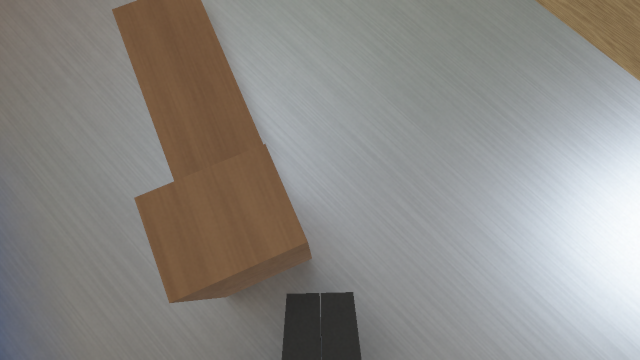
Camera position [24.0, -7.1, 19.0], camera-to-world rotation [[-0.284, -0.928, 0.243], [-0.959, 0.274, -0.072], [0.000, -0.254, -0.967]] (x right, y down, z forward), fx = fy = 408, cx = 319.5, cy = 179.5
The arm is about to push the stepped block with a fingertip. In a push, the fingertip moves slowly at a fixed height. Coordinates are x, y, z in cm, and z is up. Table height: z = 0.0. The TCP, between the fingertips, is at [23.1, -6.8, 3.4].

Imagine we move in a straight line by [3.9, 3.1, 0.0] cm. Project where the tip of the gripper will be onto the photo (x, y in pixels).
[214, 235]

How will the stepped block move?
It slides, and turns clockwise by about 15° (seen from above).

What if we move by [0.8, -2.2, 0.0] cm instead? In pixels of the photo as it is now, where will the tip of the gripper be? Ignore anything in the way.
[369, 274]
